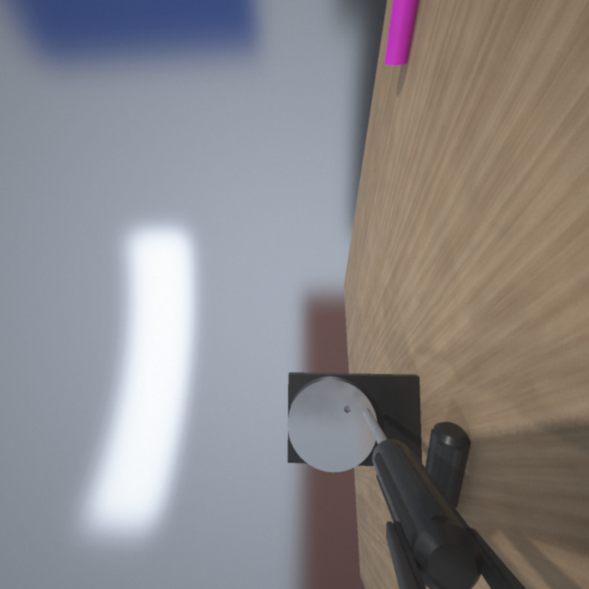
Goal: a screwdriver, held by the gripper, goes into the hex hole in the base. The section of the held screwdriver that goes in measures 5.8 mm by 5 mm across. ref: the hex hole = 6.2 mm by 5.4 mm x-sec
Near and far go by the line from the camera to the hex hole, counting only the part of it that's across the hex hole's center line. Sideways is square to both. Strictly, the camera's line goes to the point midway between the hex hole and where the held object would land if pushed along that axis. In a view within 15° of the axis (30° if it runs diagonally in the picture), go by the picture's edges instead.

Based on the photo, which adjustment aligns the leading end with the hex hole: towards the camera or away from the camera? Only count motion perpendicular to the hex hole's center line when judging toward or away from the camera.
Away

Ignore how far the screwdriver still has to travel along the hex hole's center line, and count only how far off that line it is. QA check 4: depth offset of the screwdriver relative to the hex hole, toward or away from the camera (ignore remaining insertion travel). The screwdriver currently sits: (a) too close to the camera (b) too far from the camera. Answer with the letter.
a

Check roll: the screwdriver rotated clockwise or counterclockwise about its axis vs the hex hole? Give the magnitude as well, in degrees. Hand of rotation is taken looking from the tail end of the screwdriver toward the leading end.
Can't tell exactly from this view: probably between 21° clockwise and 13° counterclockwise. I'd look again from closer, or from another side.

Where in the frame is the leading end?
(366, 411)

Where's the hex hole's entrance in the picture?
(347, 409)

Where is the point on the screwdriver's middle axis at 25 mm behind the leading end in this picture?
(372, 423)

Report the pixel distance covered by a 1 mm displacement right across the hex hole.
1.2

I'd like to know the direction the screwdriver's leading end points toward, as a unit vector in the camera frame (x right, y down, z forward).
[0.07, 0.09, 0.99]

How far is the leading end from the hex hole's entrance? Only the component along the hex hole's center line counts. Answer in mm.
Hard to tell at this size: roughly 15 to 42 mm. A closer look would help.

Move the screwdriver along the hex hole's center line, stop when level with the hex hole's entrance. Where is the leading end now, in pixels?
(360, 402)
